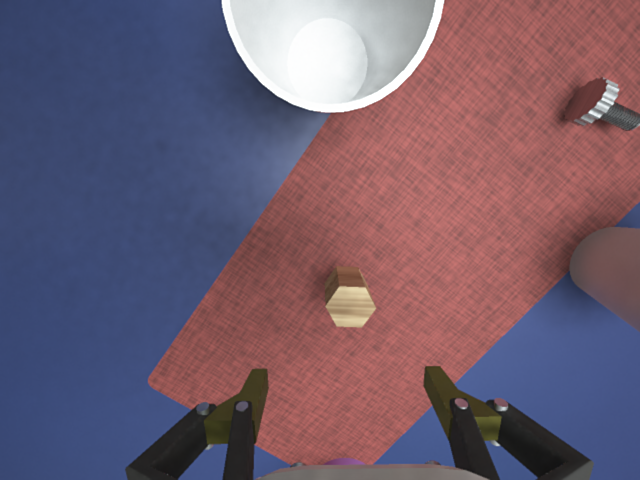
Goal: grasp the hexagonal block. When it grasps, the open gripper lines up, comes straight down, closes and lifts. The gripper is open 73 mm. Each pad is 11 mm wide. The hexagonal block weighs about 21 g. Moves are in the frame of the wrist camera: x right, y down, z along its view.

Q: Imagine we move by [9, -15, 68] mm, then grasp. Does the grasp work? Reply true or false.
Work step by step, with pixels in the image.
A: Open fingertips: [298, 312] and [403, 310]
Their height above the table: 46 mm
Way in: clear.
Between the pads: nothing. They close 5 mm short of it.
Answer: false

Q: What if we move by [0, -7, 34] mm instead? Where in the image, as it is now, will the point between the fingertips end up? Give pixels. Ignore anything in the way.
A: [340, 338]

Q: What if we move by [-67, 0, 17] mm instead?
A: [215, 362]

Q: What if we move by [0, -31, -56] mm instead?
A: [362, 360]

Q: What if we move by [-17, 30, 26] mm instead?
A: [310, 410]
